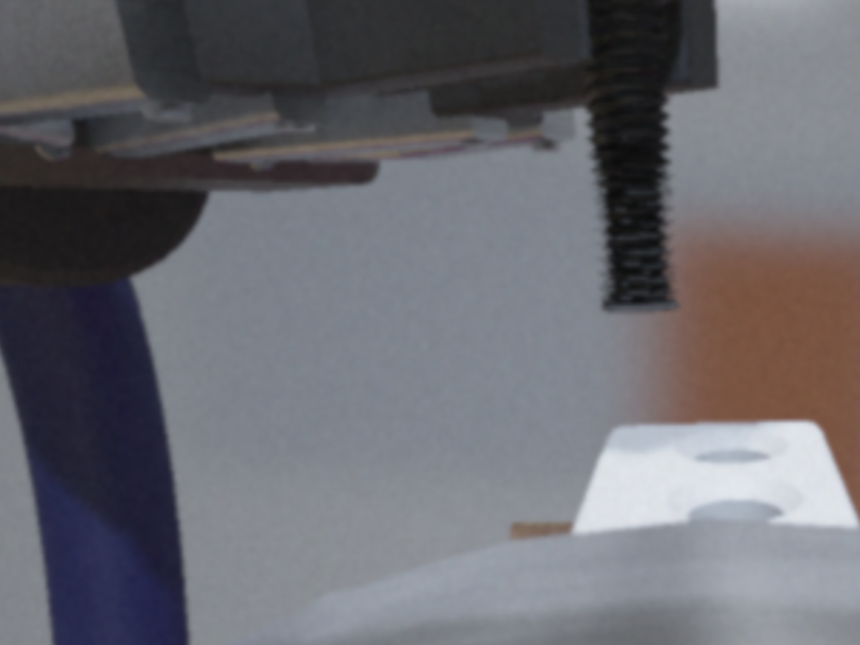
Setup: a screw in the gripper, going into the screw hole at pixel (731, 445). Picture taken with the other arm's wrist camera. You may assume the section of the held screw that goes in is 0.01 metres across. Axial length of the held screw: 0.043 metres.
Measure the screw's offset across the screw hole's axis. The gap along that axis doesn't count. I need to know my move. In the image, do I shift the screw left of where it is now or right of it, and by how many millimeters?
Right of it, 10.4 mm
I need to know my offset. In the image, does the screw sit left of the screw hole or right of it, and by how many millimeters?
Left of it, 10.4 mm
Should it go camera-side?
Yes.
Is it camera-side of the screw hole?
No.
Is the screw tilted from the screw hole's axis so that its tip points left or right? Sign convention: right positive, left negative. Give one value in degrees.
0
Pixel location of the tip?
[640, 309]
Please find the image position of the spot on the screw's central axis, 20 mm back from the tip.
[628, 128]
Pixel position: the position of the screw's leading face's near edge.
[638, 312]
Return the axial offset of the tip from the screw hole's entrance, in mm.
15.3
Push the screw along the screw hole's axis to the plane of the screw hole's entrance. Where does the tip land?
[648, 430]
